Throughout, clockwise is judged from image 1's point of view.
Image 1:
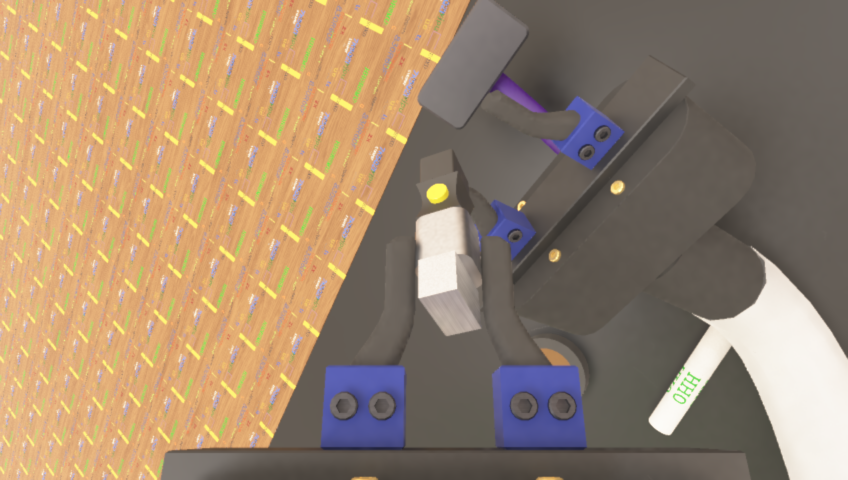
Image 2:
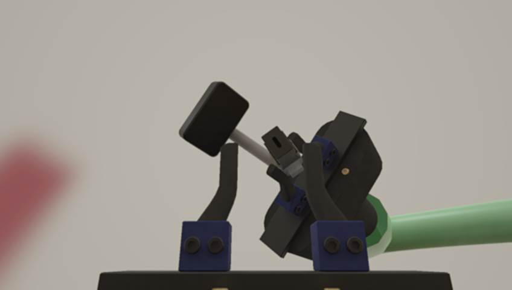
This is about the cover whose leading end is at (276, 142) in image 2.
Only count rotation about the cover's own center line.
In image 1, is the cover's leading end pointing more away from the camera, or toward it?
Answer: away
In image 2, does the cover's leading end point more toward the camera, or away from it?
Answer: toward
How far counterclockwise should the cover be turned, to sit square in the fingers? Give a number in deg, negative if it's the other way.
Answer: -23
